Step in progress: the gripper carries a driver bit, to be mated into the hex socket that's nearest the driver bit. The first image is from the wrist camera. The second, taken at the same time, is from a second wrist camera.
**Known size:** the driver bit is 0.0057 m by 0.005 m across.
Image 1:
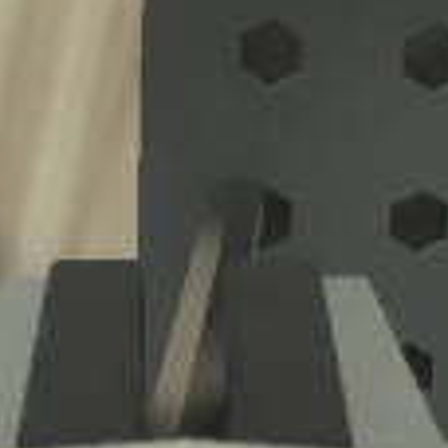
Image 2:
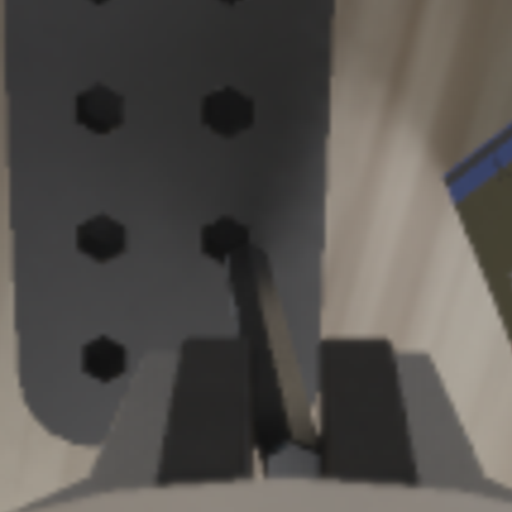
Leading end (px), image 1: (237, 202)
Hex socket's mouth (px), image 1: (262, 218)
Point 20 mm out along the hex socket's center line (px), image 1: (272, 298)
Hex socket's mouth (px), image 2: (225, 241)
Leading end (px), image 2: (245, 263)
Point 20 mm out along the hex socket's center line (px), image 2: (217, 297)
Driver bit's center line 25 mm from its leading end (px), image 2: (263, 340)
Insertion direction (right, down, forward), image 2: [0.00, -0.43, 0.90]
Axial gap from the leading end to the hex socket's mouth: 2 mm
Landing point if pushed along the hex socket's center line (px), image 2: (246, 258)
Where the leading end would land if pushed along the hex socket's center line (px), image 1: (236, 196)

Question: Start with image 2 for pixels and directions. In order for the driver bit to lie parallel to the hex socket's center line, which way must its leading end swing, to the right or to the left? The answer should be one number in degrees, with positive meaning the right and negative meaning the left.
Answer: +6

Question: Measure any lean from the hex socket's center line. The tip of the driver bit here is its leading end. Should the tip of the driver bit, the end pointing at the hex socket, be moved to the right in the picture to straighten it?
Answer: Yes

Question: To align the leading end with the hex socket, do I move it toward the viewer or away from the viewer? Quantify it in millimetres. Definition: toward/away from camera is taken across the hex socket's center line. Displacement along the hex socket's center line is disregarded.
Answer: 2 mm toward

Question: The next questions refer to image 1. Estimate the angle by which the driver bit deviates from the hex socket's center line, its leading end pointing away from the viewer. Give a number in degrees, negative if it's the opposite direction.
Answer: +1
